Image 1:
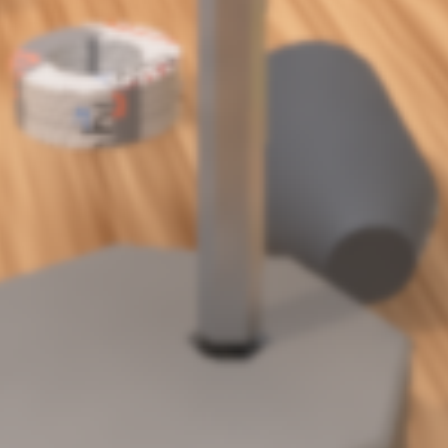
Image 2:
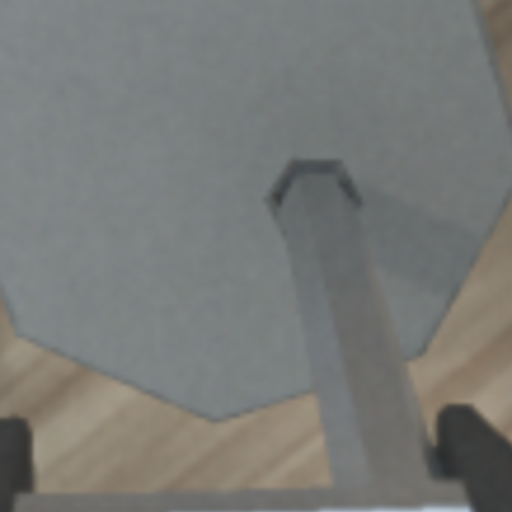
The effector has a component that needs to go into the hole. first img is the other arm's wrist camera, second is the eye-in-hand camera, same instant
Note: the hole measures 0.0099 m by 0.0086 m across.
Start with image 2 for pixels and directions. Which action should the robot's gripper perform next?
Roll the component 5° clockwise, as seen from its back end. Then slide it straight in.
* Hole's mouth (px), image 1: (228, 340)
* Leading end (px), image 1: (229, 332)
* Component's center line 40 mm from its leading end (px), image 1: (231, 76)
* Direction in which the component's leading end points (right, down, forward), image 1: [0.10, 0.85, 0.51]
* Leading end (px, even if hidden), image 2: (315, 204)
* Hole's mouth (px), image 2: (313, 201)
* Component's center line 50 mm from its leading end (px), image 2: (358, 365)
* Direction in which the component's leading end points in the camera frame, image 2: [0.04, -0.23, 0.97]
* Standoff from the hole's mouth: 1 mm
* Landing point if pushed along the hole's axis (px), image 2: (314, 201)
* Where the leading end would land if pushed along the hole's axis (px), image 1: (229, 339)
